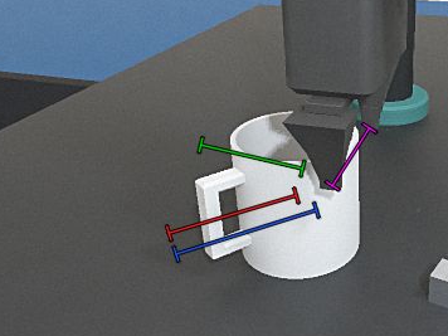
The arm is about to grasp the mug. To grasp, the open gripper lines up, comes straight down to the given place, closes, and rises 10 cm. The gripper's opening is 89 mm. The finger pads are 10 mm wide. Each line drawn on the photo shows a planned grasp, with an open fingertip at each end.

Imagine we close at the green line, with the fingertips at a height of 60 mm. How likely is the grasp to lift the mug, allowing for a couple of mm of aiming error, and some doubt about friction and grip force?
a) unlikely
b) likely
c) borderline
b
